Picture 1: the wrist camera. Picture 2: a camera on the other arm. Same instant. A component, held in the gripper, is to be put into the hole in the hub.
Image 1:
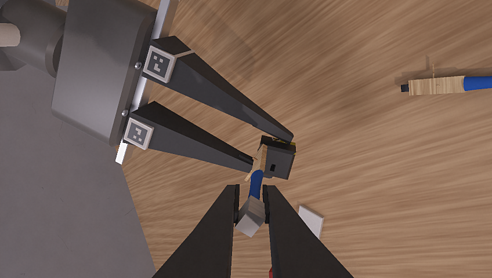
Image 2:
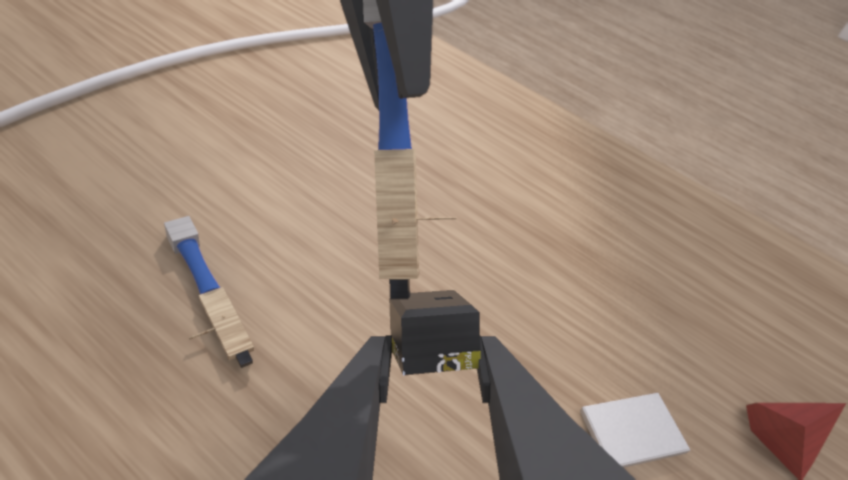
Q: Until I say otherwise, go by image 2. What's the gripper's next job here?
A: Twist the component 20.2° counterclockwise, as seen from its tail end. Move the component 11 mm right and 12 mm away from the camera. Then push it straight in.

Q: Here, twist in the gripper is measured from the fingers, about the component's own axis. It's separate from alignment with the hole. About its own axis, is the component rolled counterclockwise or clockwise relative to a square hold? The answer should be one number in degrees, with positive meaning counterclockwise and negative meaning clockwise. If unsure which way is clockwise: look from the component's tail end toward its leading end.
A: -31.4

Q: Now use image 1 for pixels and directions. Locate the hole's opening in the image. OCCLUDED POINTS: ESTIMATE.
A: [272, 167]

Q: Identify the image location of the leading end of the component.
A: [261, 147]

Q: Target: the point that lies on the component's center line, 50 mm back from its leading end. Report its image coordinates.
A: [254, 191]

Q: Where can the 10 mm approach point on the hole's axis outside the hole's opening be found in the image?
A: [272, 175]

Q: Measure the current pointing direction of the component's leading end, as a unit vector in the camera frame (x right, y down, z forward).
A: [0.10, -0.38, 0.92]

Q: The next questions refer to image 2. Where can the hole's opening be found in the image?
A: [443, 298]

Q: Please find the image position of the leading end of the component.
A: [400, 298]

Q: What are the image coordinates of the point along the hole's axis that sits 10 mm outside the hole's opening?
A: [442, 260]

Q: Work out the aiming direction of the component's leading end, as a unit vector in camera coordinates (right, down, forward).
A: [0.03, 0.99, 0.13]

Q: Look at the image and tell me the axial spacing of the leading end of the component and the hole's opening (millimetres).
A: 3 mm

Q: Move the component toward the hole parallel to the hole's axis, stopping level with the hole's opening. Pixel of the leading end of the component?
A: [400, 310]

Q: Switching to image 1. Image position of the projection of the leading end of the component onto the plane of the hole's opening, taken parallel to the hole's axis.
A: [261, 145]
